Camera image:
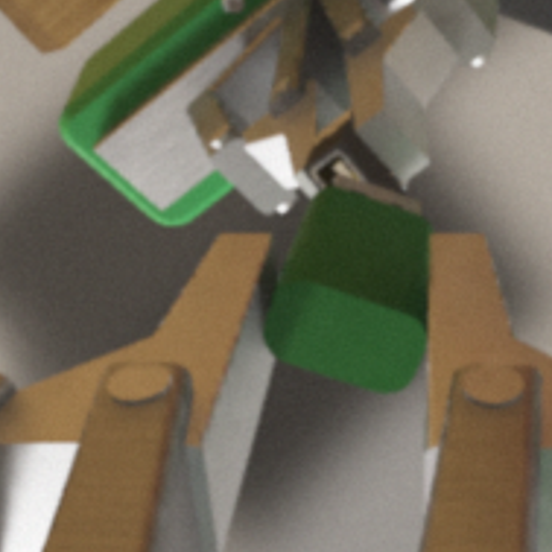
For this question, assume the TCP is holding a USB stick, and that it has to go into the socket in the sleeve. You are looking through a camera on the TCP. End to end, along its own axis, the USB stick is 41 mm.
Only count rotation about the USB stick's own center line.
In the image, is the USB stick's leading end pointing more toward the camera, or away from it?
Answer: away
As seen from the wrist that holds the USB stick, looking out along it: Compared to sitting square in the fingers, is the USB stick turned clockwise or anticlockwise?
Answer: clockwise
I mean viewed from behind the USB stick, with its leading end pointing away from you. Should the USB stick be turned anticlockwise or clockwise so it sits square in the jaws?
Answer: anticlockwise
